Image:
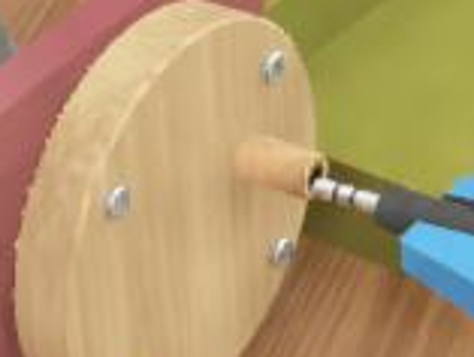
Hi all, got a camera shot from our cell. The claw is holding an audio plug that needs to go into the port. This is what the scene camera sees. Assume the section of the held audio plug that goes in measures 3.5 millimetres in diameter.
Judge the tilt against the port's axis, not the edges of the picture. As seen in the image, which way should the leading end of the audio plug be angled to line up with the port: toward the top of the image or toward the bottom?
top

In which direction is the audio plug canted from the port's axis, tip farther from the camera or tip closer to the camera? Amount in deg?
Farther, 1°

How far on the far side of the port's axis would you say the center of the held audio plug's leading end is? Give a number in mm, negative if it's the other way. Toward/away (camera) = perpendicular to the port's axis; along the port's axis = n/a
-26.5

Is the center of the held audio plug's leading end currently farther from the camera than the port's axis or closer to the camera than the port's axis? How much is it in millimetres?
Closer, 26.5 mm

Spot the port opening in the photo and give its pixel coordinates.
(315, 177)

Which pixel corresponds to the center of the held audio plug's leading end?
(316, 186)

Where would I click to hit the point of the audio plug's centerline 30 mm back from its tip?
(468, 231)

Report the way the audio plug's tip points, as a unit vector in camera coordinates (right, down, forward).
[-0.74, -0.30, 0.60]

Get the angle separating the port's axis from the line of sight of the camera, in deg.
63°

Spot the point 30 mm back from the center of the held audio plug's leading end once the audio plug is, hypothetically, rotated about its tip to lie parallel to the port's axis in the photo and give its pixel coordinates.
(468, 236)

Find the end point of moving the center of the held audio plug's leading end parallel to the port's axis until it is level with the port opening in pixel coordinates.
(248, 164)

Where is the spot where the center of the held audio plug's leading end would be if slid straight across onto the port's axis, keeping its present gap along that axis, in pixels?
(381, 198)
